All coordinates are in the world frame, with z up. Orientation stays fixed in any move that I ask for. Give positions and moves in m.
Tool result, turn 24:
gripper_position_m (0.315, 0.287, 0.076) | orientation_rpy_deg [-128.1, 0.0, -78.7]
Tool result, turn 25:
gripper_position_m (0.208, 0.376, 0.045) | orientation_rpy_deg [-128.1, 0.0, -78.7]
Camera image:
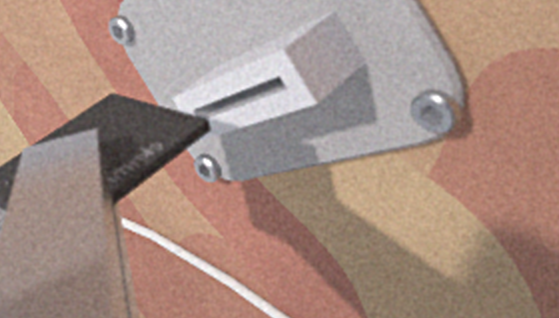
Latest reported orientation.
[-128.1, 0.0, -78.7]

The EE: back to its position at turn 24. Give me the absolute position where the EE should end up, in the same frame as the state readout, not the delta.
(0.315, 0.287, 0.076)

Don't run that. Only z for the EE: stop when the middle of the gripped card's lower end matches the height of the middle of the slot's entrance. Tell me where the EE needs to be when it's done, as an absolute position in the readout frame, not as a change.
(0.208, 0.376, 0.036)

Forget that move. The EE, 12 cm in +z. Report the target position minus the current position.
(0.000, 0.000, 0.120)
